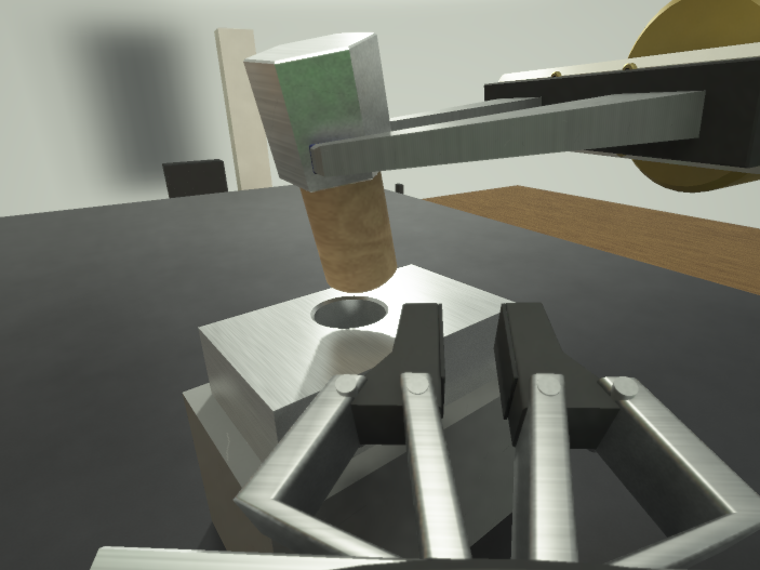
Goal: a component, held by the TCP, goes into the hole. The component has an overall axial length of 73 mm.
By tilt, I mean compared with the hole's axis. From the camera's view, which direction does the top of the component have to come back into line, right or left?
Right

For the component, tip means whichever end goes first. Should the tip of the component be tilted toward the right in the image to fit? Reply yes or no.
no

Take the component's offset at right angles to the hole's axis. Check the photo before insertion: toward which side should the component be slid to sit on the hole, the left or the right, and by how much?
The left, 5.2 mm

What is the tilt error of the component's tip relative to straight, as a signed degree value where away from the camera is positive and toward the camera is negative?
+13°
